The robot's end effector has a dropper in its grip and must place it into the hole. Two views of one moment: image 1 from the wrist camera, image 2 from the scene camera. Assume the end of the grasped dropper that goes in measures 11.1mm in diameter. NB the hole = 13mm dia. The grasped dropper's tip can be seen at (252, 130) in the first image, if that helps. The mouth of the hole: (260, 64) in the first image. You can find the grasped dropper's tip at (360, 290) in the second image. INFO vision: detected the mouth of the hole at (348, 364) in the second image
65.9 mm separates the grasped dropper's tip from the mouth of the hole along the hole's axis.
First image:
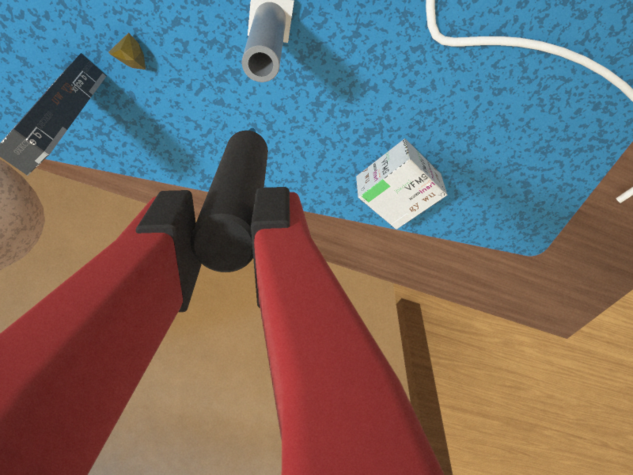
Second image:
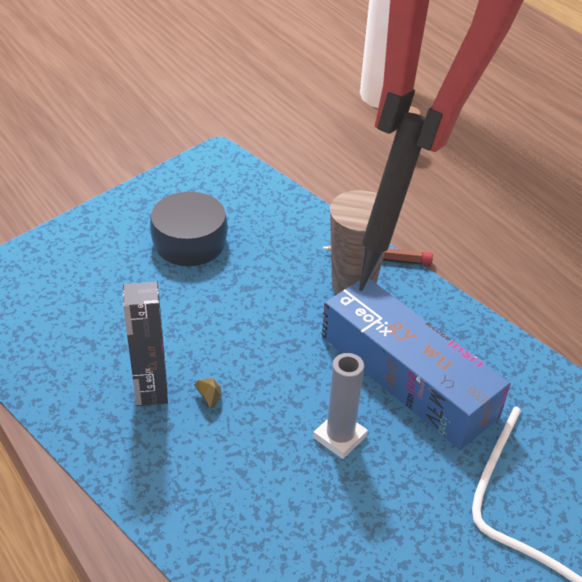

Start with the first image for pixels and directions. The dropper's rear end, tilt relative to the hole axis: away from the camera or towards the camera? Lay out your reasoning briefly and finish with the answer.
If it were straight, the dropper would be seen about 31° from end-on
It's seen about 14° from end-on
Its rear end leans 31 - 14 = 17° towards the camera, so its leading end points away from the camera
=> Towards
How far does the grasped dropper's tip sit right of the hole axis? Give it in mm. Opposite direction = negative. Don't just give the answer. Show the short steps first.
Leading end at (252, 130), hole at (260, 64)
Gap along the axis ≈ 65.9 mm
Pushed straight in, it lands at (265, 64)
Its miss has a component of 4.3 px right
Scale that way ≈ 1.95 px/mm
Offset = 4.3 / 1.95 = 2.2 mm
=> +2.2
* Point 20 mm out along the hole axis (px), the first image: (257, 81)
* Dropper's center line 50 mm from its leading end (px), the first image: (243, 167)
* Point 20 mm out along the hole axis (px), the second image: (351, 342)
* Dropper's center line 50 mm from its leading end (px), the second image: (385, 214)
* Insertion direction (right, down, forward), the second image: [-0.03, 0.72, 0.70]
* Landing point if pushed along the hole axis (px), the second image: (351, 365)
